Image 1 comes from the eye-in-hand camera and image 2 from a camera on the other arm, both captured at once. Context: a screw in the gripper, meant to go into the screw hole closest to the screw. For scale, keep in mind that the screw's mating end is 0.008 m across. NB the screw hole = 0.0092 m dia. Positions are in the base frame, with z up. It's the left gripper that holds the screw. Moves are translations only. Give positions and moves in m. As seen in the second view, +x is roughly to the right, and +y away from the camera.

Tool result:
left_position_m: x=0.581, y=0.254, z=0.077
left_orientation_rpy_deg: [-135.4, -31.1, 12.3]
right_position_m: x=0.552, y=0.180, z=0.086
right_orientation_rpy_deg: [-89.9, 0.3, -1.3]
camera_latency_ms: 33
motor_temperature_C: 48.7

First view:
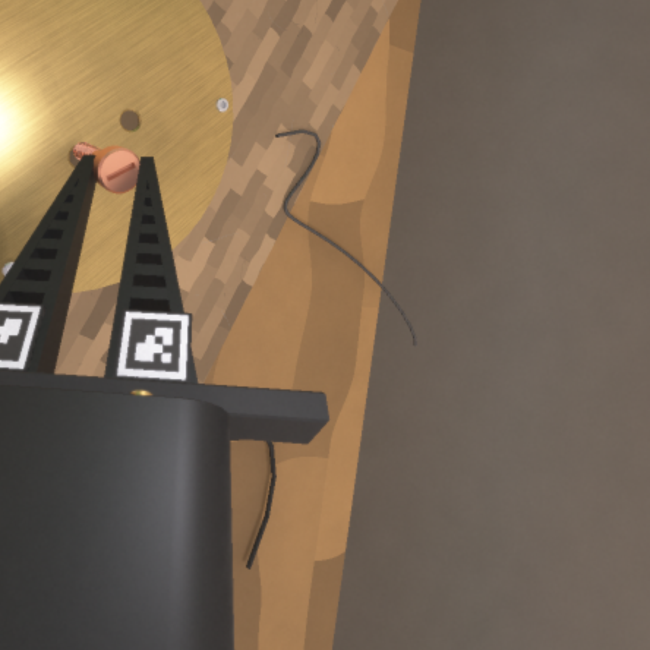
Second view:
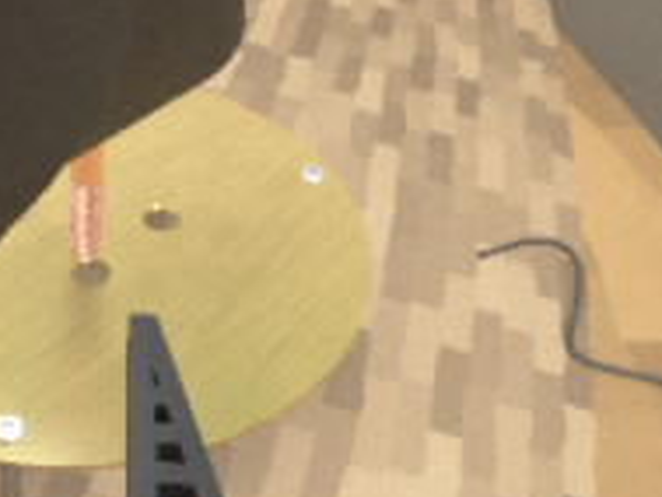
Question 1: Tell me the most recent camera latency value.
33 ms
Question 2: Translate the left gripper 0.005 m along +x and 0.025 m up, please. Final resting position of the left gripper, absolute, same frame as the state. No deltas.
x=0.586, y=0.254, z=0.102
